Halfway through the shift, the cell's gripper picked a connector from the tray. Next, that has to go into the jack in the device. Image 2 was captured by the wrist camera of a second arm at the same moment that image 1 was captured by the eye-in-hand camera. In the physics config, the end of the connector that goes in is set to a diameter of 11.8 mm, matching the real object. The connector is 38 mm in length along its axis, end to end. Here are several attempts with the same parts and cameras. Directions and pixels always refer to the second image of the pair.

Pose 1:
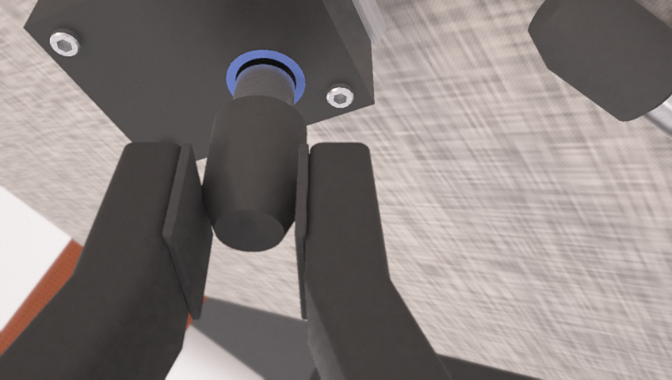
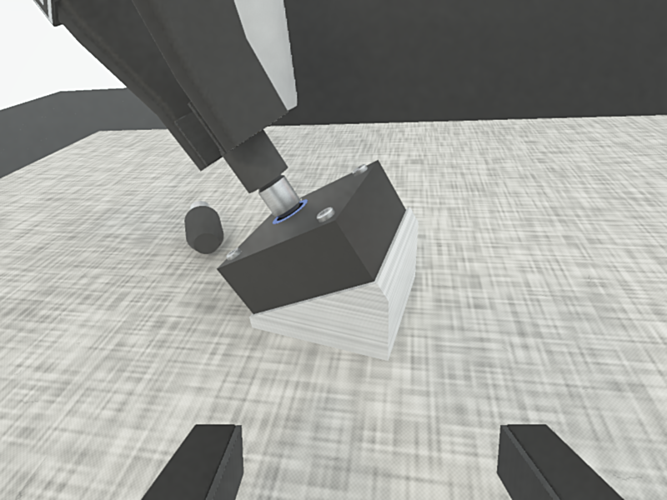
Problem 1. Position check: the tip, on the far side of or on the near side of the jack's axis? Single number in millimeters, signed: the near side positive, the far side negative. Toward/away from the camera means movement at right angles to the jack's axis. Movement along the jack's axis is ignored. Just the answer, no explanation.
0.0
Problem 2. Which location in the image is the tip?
(289, 211)
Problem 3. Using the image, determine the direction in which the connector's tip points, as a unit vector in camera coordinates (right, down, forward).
[0.52, 0.79, 0.33]

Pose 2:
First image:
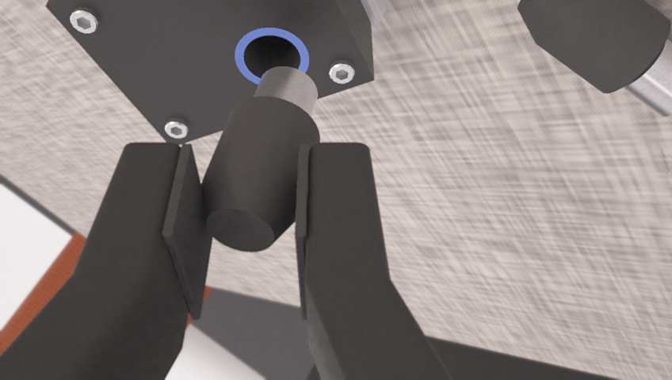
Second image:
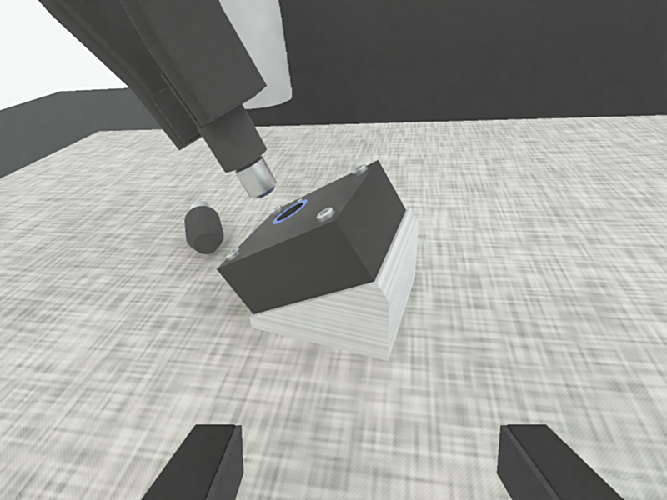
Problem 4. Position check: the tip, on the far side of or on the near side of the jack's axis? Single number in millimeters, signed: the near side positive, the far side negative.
-3.2
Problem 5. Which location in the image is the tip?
(265, 192)
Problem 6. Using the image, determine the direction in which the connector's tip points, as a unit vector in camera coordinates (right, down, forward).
[0.42, 0.78, 0.47]

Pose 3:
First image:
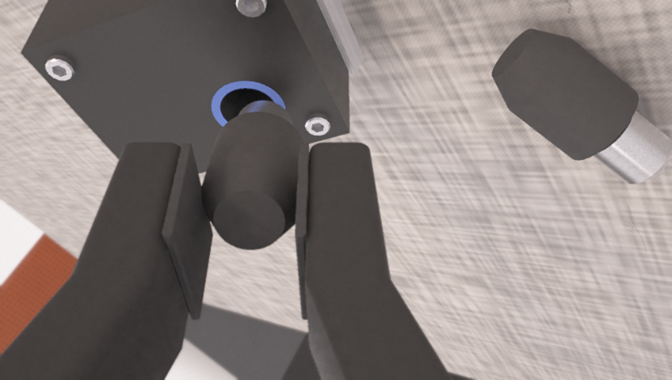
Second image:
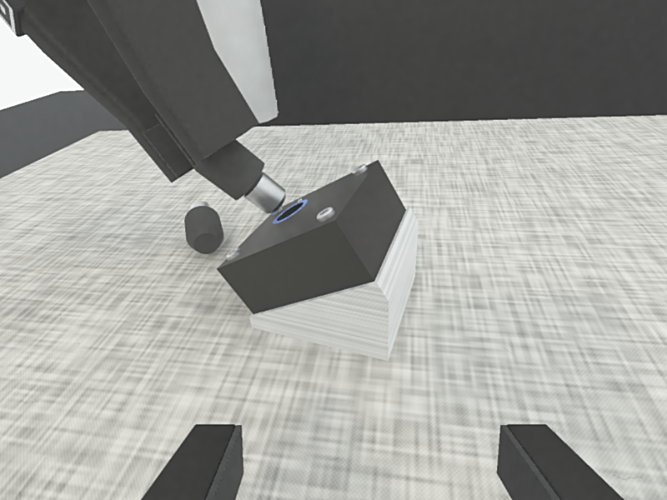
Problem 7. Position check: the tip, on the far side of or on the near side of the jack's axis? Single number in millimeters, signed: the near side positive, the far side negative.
-3.4
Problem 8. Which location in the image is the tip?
(278, 203)
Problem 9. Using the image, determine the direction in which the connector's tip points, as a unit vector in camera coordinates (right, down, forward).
[0.71, 0.54, 0.45]

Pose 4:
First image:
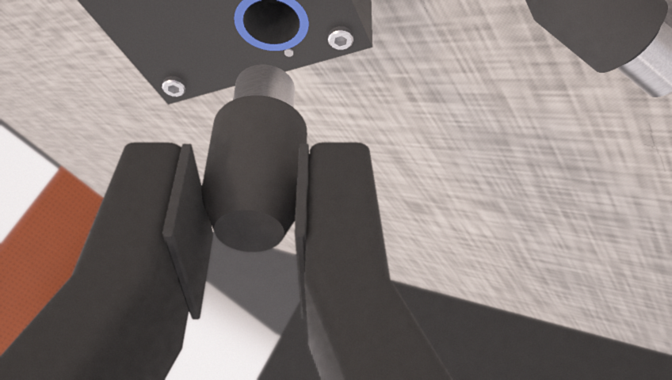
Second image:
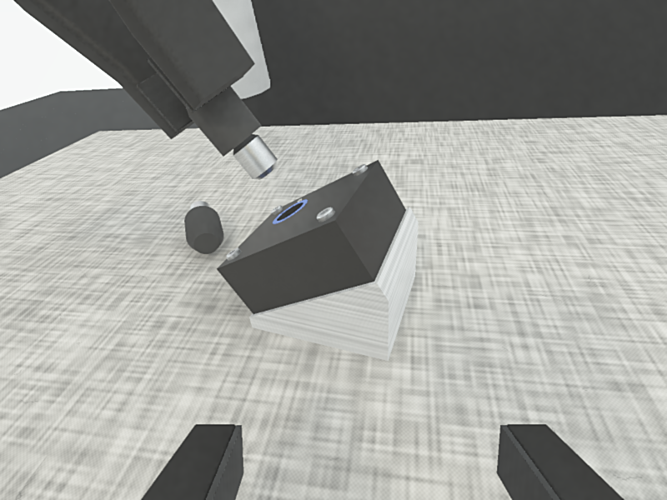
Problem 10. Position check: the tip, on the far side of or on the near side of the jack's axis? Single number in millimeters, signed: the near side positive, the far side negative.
-0.7
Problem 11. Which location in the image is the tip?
(268, 172)
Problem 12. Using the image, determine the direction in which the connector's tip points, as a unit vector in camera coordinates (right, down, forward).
[0.59, 0.72, 0.37]

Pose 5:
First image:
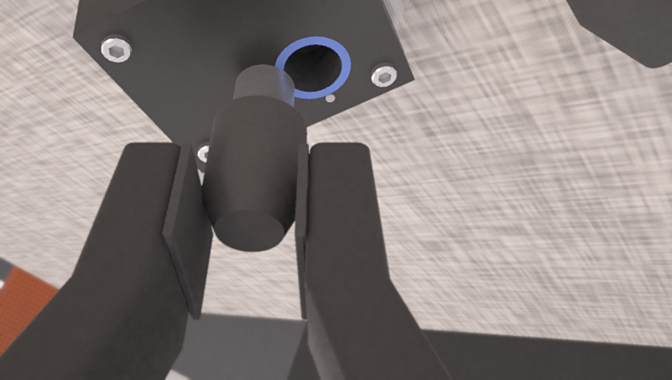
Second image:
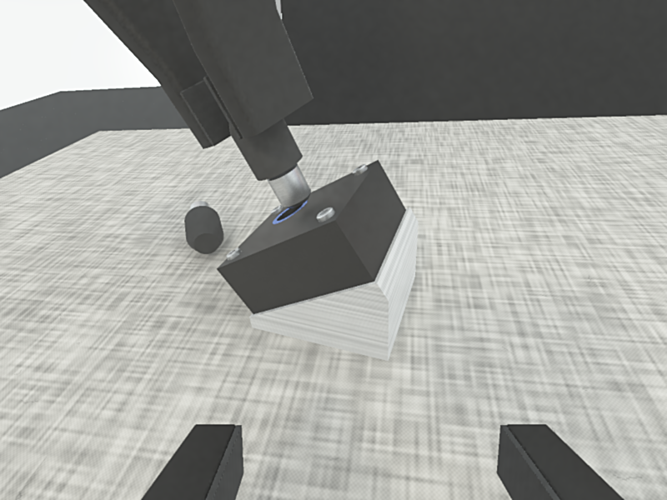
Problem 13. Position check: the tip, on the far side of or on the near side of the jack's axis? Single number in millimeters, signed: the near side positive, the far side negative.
+8.8
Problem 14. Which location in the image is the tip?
(298, 201)
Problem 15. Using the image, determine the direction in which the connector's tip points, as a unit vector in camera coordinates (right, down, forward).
[0.42, 0.78, 0.46]
